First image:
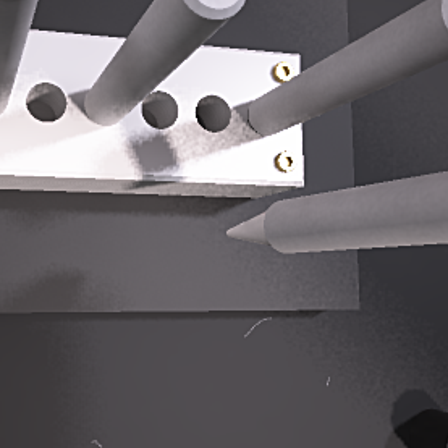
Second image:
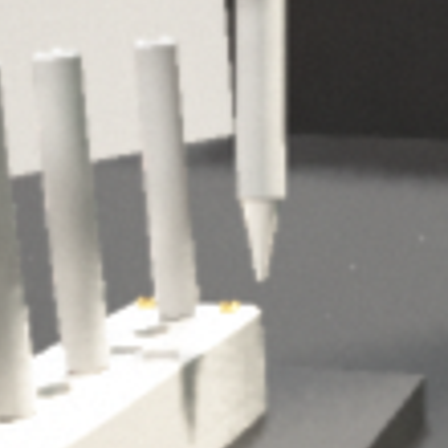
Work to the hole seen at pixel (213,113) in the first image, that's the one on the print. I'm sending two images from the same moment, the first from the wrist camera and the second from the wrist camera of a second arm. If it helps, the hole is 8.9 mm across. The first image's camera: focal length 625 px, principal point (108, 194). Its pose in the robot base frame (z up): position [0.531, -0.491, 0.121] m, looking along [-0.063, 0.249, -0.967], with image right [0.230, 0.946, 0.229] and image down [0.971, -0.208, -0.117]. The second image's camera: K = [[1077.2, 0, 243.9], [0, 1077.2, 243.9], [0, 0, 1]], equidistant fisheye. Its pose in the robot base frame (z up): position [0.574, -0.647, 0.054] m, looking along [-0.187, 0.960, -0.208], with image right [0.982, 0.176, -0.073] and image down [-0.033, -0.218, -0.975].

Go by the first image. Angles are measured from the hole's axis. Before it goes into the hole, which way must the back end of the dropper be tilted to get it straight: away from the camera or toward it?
The back end must be tilted 11° toward the camera.
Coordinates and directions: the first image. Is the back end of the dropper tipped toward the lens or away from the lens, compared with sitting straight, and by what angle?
Away from the lens, 11°
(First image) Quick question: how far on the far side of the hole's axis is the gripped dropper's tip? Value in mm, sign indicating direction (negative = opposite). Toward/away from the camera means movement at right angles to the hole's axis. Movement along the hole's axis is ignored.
-13
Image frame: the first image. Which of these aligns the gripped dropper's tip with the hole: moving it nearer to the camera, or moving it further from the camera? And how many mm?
13 mm further
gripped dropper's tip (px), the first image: (229, 233)
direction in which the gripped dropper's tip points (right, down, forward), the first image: [-0.42, 0.13, 0.90]
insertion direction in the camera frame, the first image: [-0.23, 0.12, 0.97]
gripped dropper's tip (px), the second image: (261, 280)
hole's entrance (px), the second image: (150, 331)
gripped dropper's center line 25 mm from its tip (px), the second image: (260, 157)
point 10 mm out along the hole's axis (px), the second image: (146, 287)
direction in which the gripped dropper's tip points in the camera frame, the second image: [0.01, 1.00, 0.01]
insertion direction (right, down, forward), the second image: [0.07, 0.98, 0.21]
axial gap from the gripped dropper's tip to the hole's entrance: 13 mm
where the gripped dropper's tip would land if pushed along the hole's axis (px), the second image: (265, 343)
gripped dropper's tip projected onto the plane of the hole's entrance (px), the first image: (204, 236)
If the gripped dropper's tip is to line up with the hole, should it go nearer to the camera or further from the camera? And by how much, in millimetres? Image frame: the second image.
15 mm further
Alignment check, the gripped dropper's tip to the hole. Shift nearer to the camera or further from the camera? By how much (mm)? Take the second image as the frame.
15 mm further
